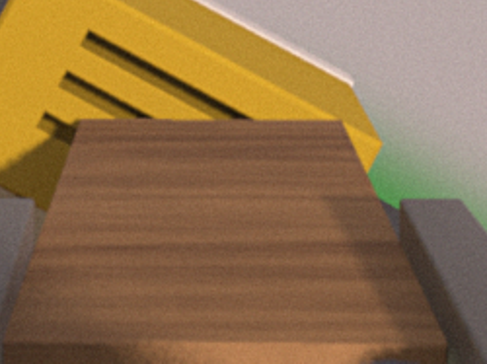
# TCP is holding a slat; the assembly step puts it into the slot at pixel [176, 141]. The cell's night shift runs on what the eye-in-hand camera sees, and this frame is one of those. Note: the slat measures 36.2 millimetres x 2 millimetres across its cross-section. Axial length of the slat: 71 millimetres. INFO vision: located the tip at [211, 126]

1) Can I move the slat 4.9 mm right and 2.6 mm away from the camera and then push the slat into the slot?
Not yet. That move goes the wrong way. Roll the slat 28° clockwise, as seen from its tail end. Shift the slat 4.9 mm left and 2.6 mm away from the camera. Then push it straight in.
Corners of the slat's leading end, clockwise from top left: [81, 118], [341, 119], [341, 134], [81, 132]
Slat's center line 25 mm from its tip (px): [214, 181]
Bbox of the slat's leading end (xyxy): [81, 118, 341, 134]
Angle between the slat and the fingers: 2°
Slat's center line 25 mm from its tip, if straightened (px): [216, 185]
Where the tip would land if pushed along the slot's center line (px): [210, 122]
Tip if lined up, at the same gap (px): [176, 145]
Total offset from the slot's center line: 5.6 mm
